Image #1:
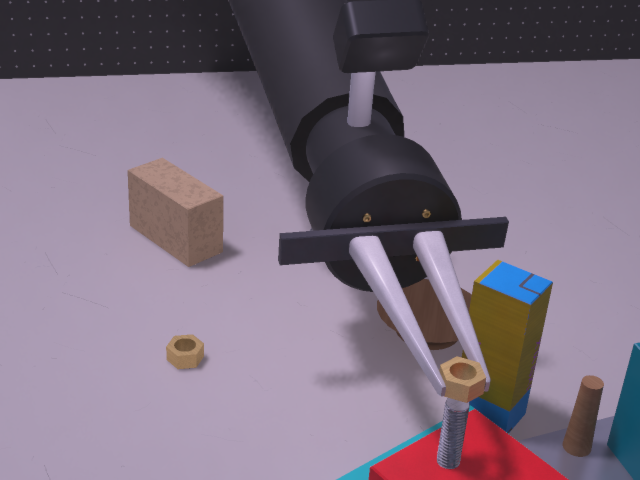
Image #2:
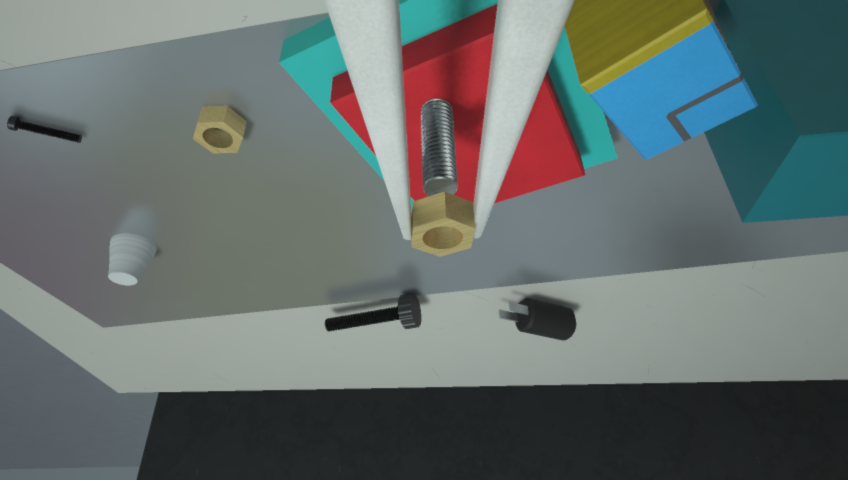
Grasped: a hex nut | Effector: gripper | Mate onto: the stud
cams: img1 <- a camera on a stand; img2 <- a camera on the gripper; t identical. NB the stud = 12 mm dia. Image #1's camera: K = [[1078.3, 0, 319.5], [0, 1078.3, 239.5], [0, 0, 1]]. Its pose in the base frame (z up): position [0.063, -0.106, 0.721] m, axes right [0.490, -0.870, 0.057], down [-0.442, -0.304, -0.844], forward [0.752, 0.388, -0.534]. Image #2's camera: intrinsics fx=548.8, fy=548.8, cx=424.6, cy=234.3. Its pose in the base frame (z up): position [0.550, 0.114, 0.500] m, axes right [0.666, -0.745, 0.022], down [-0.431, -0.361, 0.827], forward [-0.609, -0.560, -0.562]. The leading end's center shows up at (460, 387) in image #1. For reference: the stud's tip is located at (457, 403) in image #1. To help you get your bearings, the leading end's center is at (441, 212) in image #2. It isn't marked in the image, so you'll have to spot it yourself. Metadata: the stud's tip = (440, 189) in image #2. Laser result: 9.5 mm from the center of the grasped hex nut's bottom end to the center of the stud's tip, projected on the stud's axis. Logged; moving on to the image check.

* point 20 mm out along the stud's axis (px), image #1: (463, 370)
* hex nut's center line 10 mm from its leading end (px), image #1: (463, 371)
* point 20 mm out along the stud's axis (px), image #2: (442, 238)
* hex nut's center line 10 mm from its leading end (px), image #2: (442, 237)
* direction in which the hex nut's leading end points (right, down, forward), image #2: [-0.02, -0.83, 0.56]
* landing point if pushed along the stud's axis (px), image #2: (440, 189)
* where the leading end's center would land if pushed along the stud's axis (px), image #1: (457, 403)

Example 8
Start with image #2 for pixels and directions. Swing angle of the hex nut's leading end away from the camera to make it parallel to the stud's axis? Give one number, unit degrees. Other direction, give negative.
+0.1

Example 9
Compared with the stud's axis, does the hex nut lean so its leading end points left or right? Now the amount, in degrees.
0.1 deg right

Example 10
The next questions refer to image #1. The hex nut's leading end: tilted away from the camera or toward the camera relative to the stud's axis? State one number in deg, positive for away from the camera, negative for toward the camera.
+0.1
